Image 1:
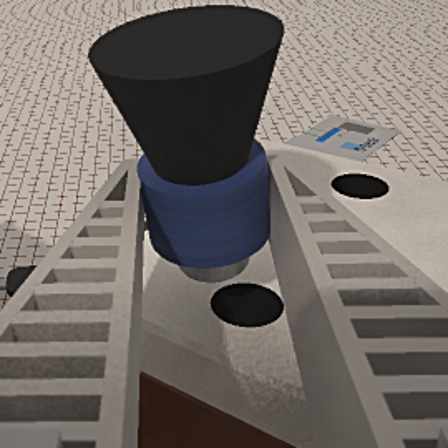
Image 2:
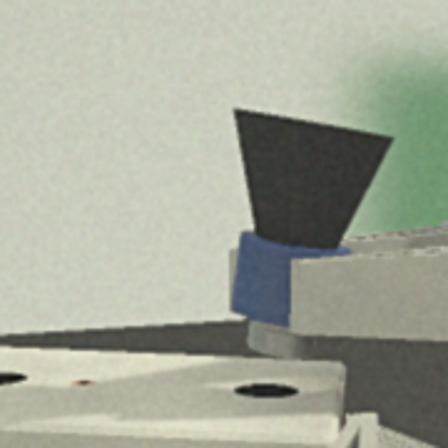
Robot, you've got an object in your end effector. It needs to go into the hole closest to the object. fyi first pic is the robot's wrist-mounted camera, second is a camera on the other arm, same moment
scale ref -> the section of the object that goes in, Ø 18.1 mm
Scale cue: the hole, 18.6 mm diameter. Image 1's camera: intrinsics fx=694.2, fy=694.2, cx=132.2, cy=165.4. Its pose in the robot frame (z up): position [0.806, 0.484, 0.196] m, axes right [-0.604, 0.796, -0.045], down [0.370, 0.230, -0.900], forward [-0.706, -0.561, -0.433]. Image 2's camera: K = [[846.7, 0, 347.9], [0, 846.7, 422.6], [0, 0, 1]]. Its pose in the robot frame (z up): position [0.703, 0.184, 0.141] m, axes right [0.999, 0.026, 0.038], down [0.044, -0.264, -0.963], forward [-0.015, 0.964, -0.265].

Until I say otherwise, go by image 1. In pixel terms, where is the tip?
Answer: [213, 259]
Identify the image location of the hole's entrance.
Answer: [246, 304]
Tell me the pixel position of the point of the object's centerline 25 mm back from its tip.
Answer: [202, 175]
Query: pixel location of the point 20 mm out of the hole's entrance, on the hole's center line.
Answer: [248, 237]
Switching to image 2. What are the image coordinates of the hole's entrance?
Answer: [266, 390]
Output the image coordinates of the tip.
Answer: [280, 349]
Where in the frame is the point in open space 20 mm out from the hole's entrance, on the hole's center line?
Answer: [267, 320]
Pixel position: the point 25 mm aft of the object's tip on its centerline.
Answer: [294, 257]
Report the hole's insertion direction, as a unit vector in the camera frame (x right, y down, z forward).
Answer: [-0.04, 0.96, 0.27]
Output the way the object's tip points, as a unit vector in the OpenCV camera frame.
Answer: [-0.17, 0.94, 0.31]
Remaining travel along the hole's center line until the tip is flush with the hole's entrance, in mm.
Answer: 13.3 mm
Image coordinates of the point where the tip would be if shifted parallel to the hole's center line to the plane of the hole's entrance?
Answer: [279, 397]
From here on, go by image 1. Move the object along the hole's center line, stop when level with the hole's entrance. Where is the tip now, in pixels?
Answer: [213, 303]
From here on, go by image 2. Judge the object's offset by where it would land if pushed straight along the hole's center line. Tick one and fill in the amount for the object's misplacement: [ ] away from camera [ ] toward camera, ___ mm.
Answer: Toward camera, 7.6 mm
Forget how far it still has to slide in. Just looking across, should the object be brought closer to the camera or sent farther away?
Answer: farther away
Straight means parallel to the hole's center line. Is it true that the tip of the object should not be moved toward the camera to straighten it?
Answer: No
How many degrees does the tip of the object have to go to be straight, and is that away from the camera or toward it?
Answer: 4°, toward the camera
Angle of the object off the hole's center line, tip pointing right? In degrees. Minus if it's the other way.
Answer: -7
